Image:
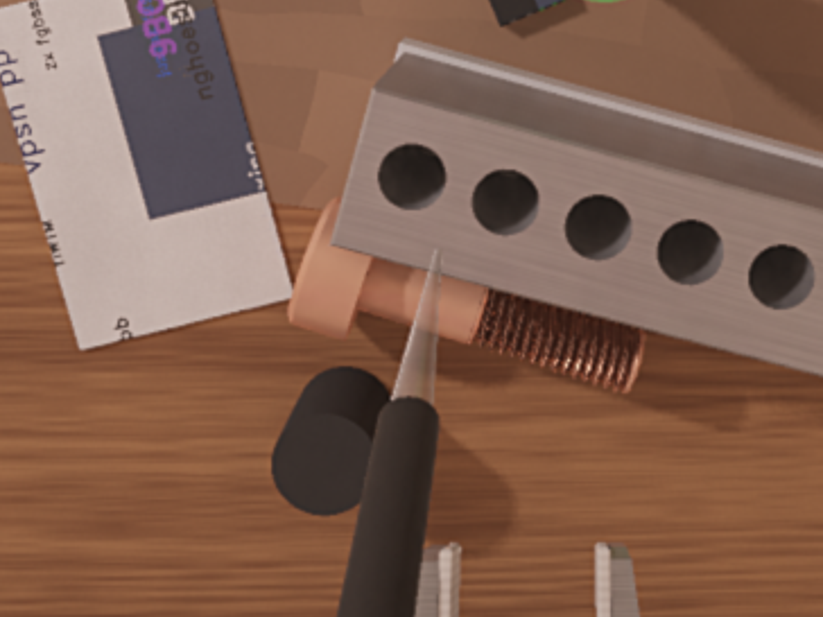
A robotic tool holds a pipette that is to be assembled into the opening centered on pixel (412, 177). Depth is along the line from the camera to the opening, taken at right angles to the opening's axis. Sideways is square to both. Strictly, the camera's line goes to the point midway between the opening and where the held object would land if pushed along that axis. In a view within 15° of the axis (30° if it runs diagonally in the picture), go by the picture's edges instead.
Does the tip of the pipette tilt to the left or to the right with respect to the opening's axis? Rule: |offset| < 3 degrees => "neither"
left
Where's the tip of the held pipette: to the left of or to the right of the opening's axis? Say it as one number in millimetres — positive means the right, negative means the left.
+9.5
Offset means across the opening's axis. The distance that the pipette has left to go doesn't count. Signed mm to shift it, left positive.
9.5 mm
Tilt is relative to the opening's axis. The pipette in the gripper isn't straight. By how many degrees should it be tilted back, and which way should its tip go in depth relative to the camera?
9.8°, tip away from the camera
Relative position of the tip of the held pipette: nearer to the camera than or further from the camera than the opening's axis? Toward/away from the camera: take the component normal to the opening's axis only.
further
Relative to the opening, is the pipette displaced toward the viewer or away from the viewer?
Away from the viewer
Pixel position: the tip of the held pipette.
[438, 250]
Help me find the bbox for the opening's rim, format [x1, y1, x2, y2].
[378, 143, 446, 210]
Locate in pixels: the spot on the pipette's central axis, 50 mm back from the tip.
[405, 442]
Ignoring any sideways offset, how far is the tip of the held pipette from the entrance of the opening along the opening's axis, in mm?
28.3 mm
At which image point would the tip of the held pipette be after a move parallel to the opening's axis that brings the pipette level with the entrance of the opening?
[453, 204]
